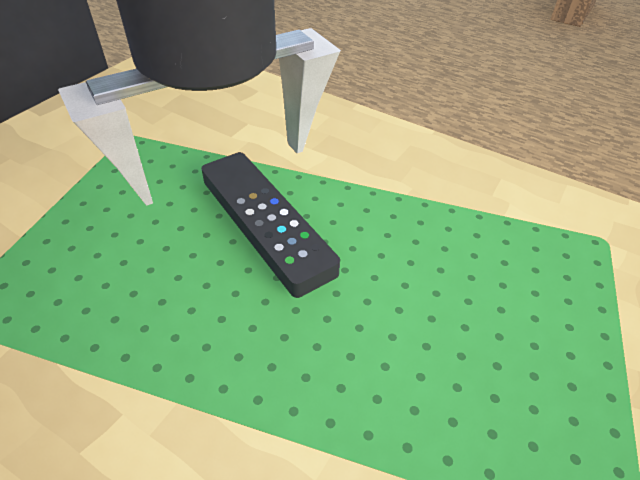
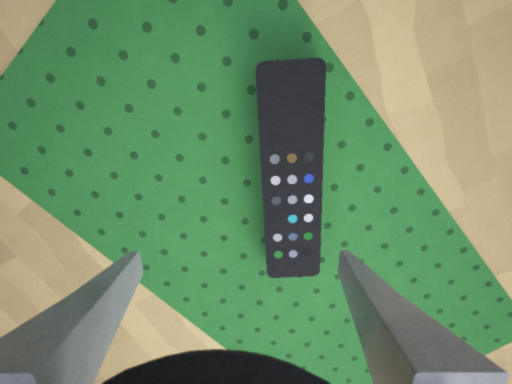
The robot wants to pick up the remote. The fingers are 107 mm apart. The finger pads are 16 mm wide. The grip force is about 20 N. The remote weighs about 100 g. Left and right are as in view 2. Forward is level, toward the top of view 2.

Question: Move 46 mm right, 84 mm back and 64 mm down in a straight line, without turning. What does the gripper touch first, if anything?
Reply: Nothing
